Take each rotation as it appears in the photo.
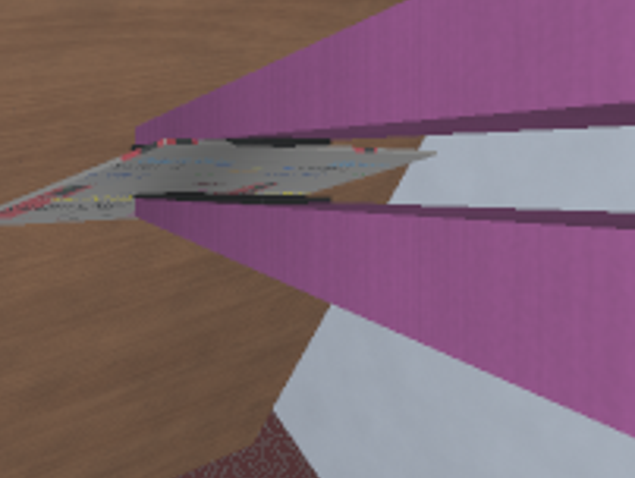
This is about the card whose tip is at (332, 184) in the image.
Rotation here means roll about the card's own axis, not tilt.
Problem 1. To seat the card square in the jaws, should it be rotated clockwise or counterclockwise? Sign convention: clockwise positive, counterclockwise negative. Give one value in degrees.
15.0
